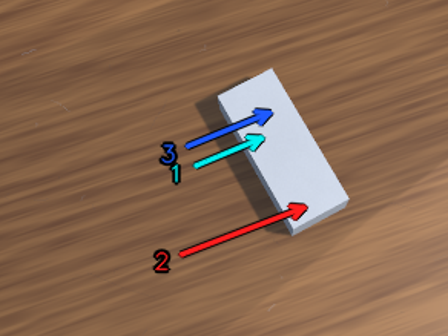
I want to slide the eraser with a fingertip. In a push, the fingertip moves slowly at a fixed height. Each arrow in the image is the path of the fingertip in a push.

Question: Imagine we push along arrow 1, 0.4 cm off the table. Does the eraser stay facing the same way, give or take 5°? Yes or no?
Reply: No
